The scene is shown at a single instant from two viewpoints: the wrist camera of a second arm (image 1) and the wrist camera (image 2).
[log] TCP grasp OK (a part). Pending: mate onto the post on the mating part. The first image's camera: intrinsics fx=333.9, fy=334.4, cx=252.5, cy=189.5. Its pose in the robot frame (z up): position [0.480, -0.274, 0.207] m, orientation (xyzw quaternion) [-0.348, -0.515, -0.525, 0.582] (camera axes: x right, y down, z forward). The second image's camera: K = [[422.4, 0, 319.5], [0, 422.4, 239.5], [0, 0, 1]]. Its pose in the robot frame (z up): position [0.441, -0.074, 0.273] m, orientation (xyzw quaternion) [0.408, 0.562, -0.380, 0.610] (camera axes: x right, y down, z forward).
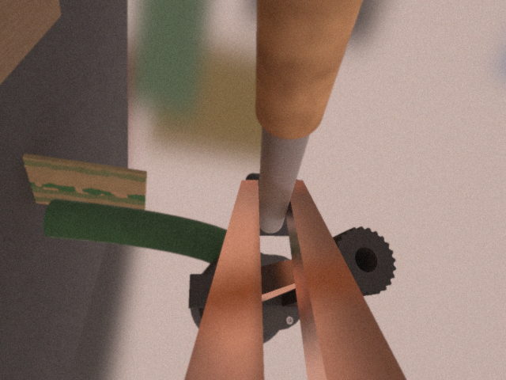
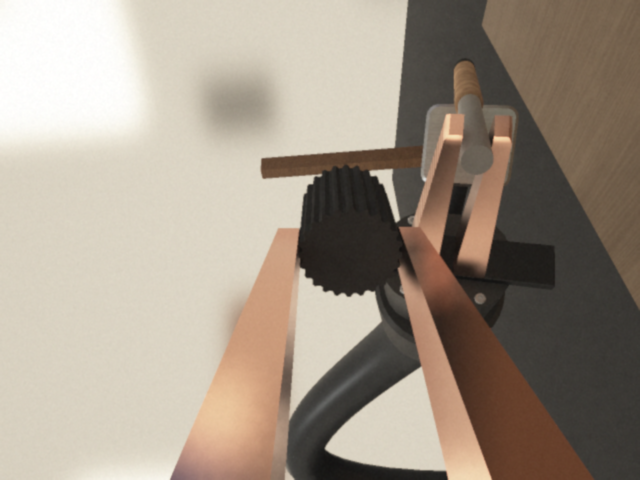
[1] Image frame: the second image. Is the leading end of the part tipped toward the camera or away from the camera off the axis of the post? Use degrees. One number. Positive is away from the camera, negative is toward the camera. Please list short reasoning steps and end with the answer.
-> If it were straight, the part would be seen about 29° from end-on
It's seen about 26° from end-on
Its back end leans 29 - 26 = 3° toward the camera, so its leading end points away from the camera
Answer: +3

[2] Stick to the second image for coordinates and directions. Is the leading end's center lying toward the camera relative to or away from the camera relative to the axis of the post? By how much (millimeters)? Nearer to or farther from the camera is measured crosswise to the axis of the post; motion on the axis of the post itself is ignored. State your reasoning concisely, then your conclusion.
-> Leading end at (345, 204), post at (477, 160)
Gap along the axis ≈ 11.4 mm
Pushed straight on, it lands at (353, 186)
Its miss has a component of 45.9 px away from the camera
Scale that way ≈ 3.57 px/mm
Offset = 45.9 / 3.57 = 12.9 mm
Answer: 12.9 mm away

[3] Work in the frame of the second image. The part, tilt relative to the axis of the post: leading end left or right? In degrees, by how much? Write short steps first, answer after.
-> Leading end at (345, 204)
20 mm back along its center line: (349, 245)
If it were straight, that would be at (326, 245)
The difference has a component of 22.7 px right
At about 4.59 px/mm, that's 22.7 / 4.59 = 4.9 mm
Its back end leans asin(4.9 / 20) = 14° that way, so its leading end points left
Answer: 14° left

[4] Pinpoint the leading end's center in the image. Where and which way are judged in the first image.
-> (366, 259)

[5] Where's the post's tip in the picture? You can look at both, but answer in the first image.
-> (270, 220)

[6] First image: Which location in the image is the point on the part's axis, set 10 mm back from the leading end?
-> (350, 264)

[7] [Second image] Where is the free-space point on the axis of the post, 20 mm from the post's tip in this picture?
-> (481, 194)

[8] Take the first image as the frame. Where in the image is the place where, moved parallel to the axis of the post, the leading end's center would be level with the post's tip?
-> (378, 252)
